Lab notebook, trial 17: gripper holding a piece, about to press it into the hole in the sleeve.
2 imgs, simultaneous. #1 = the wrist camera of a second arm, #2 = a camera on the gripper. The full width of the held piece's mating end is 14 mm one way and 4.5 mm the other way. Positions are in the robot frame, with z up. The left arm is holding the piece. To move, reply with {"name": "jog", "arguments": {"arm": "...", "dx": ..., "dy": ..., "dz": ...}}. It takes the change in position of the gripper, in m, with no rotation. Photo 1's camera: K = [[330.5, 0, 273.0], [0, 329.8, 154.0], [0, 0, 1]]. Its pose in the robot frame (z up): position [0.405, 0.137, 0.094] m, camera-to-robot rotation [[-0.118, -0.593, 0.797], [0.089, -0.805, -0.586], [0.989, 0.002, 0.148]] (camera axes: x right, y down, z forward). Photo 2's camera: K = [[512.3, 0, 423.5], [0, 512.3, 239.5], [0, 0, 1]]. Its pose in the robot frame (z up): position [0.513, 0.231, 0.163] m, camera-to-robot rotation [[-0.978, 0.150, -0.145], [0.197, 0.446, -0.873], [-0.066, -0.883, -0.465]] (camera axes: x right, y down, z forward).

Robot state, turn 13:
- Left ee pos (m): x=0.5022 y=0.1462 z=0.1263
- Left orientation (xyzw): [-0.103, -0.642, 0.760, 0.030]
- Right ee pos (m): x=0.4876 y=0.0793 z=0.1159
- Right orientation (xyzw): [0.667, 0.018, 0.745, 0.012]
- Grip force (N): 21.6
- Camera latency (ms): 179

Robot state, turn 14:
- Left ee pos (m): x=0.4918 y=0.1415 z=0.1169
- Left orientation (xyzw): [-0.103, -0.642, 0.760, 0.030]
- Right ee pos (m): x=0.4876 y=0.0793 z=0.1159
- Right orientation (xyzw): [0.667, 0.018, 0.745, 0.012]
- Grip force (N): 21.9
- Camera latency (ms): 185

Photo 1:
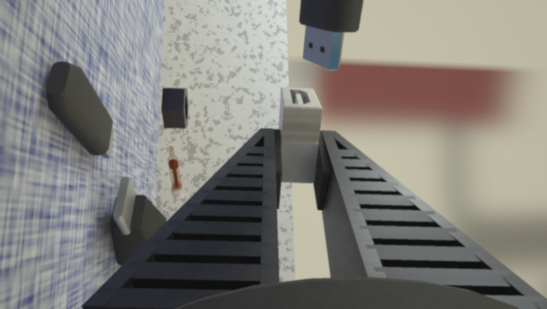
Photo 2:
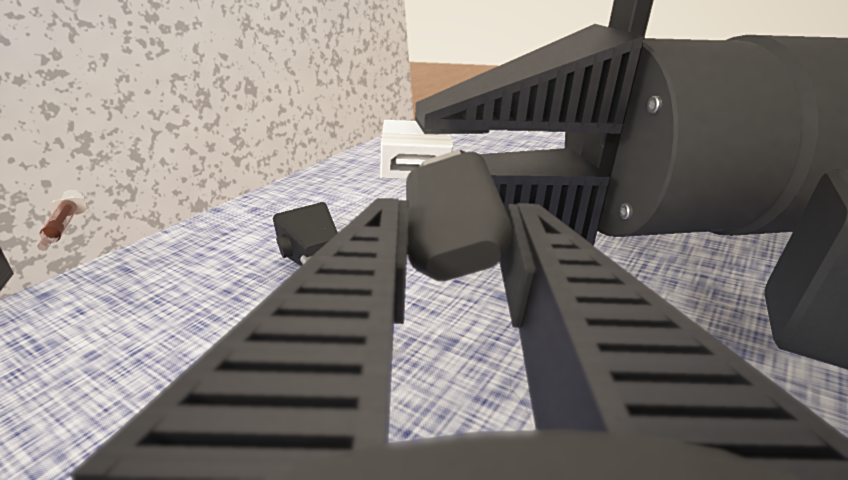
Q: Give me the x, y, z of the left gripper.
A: x=0.4918 y=0.1415 z=0.1169
